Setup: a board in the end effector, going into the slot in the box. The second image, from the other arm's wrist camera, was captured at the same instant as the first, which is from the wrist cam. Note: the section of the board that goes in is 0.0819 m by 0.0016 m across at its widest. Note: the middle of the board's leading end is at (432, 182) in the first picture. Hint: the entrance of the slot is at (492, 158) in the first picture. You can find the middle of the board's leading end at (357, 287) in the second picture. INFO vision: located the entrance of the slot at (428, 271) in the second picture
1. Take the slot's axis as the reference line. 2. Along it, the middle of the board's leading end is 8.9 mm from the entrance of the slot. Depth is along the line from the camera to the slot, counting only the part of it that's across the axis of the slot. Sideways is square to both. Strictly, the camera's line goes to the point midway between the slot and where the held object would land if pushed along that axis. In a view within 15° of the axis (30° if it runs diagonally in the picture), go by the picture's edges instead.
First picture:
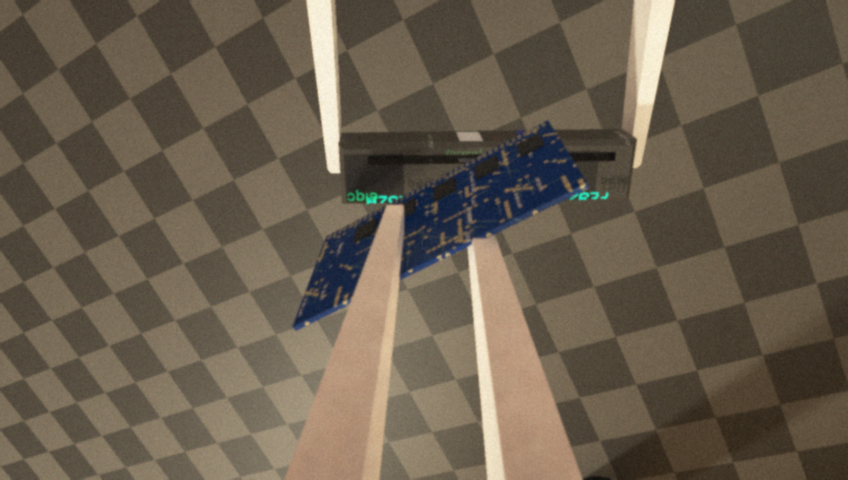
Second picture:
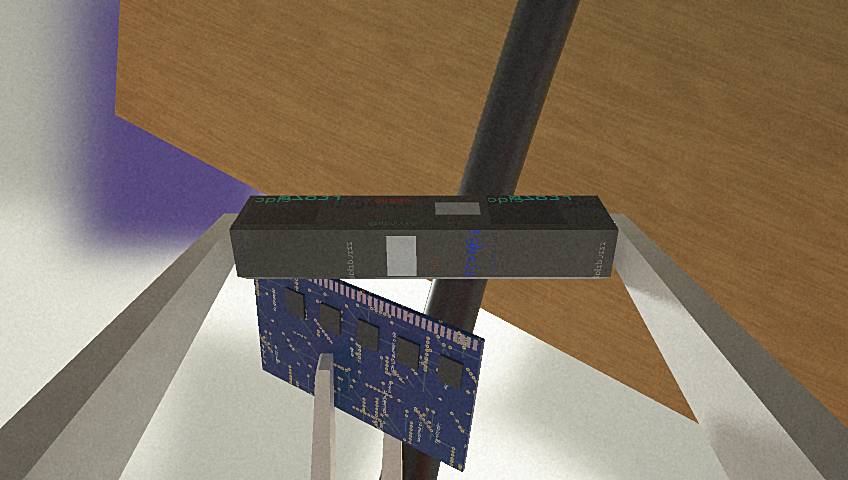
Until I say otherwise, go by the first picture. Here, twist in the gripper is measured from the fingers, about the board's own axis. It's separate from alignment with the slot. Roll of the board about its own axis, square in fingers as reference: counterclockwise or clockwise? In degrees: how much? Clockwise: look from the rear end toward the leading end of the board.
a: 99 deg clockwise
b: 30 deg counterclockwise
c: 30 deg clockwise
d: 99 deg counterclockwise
b
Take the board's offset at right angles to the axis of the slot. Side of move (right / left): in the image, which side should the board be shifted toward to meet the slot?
Right
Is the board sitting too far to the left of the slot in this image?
Yes
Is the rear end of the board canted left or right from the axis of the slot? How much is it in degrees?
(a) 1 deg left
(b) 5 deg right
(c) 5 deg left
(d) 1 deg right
c
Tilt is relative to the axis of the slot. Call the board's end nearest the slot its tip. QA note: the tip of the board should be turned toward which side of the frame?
Left
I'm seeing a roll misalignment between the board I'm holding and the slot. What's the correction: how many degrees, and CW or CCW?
30° CW
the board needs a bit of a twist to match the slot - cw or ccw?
cw
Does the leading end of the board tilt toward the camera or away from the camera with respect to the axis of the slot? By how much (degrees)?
toward, 1 deg
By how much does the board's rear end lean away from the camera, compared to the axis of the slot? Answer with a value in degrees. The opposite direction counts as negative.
+1
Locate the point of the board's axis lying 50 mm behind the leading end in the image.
(431, 255)
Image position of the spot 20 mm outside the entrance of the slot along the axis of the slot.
(502, 176)
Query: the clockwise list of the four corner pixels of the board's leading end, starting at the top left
(330, 233), (542, 122), (544, 126), (333, 237)
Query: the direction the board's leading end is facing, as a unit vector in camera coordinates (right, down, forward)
[0.02, -0.45, 0.89]
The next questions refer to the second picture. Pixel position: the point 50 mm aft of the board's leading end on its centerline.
(356, 408)
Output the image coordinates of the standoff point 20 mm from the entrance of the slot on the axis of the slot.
(428, 329)
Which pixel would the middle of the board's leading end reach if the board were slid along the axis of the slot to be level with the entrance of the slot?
(355, 261)
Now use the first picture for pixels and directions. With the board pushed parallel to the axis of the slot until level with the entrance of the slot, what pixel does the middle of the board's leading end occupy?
(431, 174)
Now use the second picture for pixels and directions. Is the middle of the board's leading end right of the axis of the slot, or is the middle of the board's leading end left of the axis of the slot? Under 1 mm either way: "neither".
left
